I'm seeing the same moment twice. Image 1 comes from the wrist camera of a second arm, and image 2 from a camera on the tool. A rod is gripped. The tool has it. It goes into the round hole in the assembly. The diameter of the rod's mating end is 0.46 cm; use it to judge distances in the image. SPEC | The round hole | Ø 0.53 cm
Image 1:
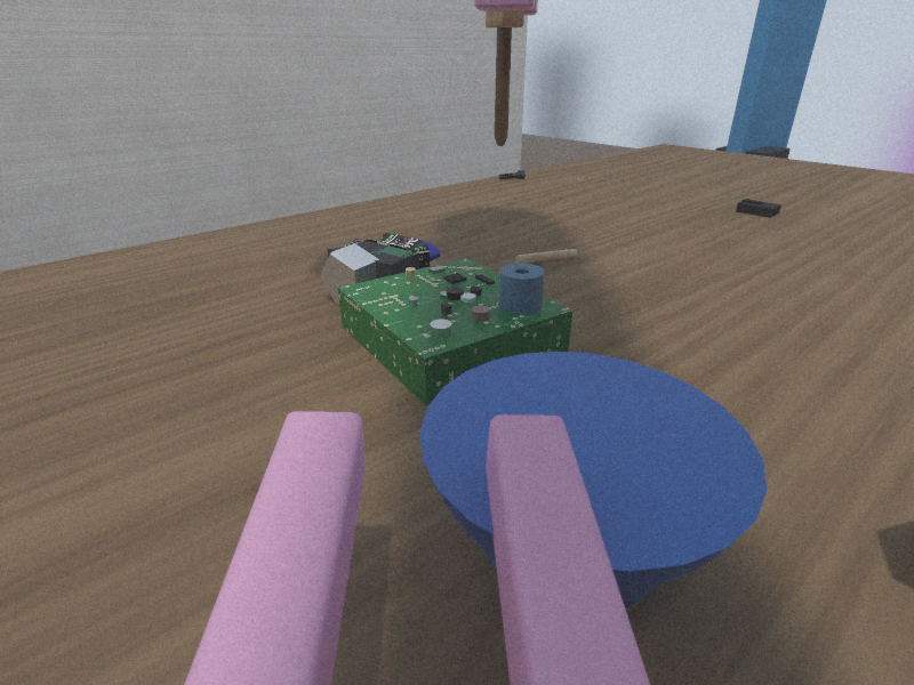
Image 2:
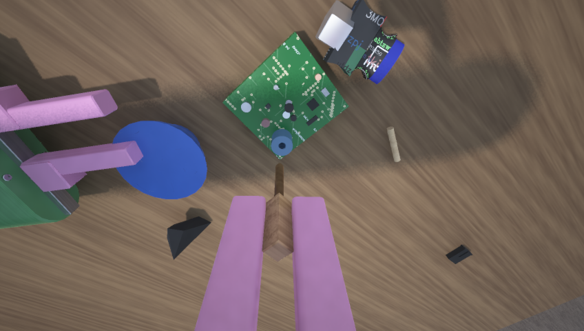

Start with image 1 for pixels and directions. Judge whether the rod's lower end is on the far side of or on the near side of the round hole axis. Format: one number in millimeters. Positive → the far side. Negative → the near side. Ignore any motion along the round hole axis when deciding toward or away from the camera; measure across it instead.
-1.2
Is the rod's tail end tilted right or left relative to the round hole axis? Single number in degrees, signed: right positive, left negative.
0
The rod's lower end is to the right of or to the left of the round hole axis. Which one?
Left
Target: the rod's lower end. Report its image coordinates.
x=500, y=145
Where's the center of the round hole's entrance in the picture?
x=522, y=270
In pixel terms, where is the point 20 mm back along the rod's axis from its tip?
x=502, y=79
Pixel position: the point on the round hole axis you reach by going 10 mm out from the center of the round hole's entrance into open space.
x=523, y=245
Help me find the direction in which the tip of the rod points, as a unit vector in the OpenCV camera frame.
[0.01, 0.88, 0.48]
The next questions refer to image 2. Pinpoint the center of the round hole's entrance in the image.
x=282, y=146
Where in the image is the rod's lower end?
x=279, y=164
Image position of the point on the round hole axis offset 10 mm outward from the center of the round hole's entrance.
x=282, y=152
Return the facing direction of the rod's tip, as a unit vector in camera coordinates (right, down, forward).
[-0.04, -0.50, 0.86]
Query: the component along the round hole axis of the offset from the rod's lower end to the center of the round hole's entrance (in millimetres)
44.8
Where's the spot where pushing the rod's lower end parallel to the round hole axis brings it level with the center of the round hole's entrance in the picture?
x=279, y=134
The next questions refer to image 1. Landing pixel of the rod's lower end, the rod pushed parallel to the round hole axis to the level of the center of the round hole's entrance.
x=496, y=271
